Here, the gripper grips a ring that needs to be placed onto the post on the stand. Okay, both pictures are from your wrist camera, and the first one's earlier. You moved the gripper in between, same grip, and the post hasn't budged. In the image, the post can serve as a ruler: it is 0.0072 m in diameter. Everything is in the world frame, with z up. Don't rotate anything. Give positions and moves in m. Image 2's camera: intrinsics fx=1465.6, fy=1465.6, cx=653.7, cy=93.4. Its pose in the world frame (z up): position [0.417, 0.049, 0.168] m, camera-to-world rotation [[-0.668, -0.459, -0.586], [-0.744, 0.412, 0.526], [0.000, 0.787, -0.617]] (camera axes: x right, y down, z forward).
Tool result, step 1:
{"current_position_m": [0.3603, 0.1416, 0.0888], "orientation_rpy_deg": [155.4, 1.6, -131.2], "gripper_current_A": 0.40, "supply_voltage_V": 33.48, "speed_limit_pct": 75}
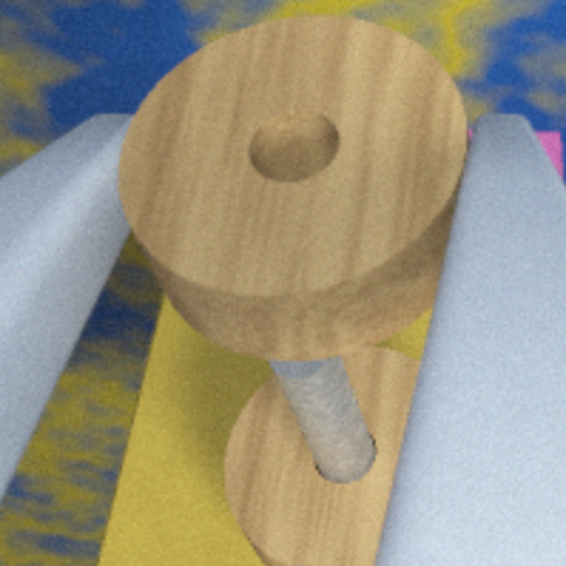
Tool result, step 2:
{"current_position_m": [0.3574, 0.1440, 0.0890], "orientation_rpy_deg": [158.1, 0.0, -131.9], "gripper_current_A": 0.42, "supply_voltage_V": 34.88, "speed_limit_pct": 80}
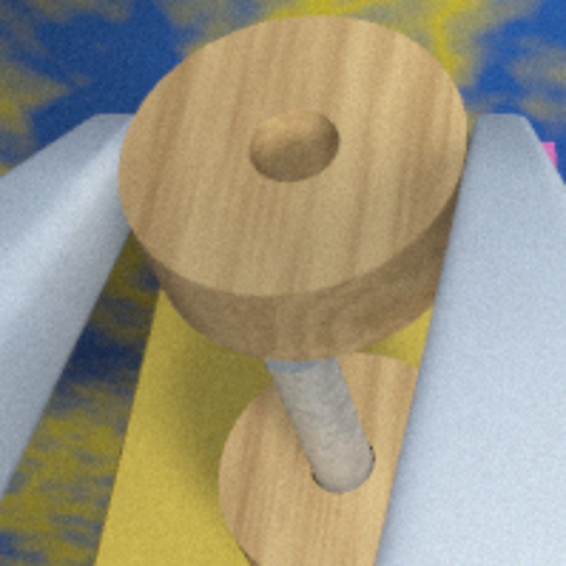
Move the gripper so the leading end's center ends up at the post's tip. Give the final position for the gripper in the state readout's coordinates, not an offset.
[0.3442, 0.1649, 0.0889]
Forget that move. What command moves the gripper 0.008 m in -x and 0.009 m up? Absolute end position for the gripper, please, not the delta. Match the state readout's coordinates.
[0.3494, 0.1440, 0.0980]
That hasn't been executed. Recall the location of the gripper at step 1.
[0.3603, 0.1416, 0.0888]
